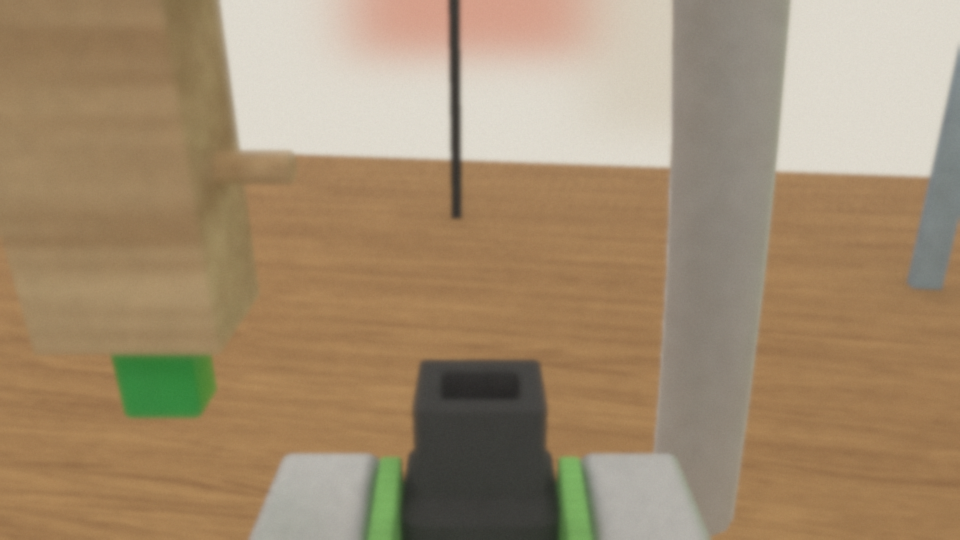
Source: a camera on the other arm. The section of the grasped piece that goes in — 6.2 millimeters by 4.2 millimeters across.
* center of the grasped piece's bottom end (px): [172, 403]
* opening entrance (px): [480, 383]
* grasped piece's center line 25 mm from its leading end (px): [110, 96]
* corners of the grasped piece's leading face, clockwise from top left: [146, 389], [218, 389], [201, 418], [123, 418]
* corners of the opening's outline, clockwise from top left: [441, 370], [518, 370], [521, 398], [438, 398]
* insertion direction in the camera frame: [0.00, 0.94, 0.35]
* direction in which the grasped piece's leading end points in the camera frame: [0.00, 0.92, 0.39]
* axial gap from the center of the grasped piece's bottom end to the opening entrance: 1 mm
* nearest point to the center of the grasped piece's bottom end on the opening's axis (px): [480, 375]
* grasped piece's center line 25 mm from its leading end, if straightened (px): [119, 93]
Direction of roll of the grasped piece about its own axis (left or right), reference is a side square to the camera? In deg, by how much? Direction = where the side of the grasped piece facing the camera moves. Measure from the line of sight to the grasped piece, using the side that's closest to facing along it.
left, 27°
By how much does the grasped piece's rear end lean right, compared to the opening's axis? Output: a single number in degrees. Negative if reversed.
-1
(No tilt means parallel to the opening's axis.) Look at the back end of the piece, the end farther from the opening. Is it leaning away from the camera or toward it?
Toward it
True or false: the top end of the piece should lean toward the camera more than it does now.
False
